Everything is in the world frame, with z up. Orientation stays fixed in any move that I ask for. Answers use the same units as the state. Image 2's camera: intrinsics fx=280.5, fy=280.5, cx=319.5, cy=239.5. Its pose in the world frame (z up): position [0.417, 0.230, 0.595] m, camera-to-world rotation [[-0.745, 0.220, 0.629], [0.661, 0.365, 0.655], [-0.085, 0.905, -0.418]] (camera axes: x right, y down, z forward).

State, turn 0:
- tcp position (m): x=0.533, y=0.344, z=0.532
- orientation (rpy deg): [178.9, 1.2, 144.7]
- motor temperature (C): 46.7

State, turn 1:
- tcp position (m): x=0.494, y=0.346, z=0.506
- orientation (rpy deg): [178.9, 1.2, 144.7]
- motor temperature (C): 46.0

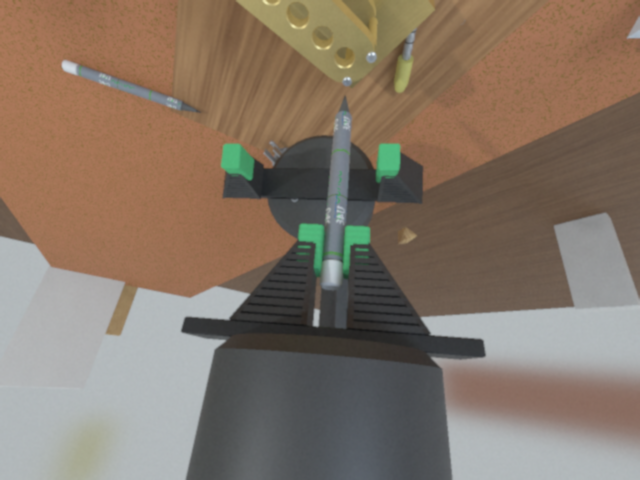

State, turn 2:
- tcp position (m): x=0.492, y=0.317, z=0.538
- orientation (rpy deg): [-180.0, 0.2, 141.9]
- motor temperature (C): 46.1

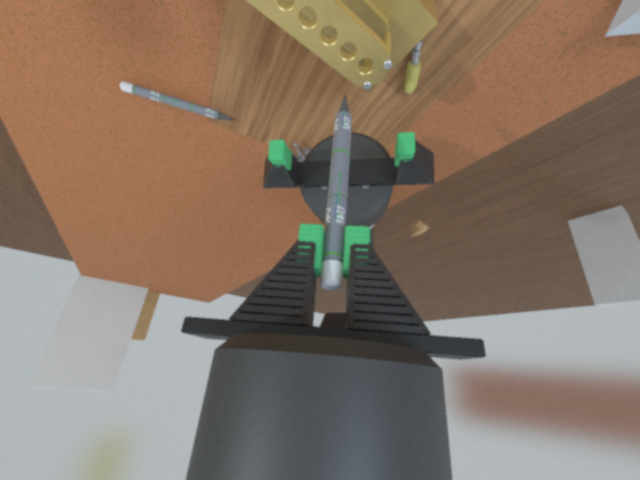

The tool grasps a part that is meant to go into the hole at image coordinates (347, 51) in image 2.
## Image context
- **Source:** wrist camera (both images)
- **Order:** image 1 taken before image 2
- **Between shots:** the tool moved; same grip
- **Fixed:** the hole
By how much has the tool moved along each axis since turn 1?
x=-0.002, y=-0.029, z=0.032

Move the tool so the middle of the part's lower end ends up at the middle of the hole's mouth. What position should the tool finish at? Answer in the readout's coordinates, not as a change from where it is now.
x=0.492, y=0.317, z=0.496
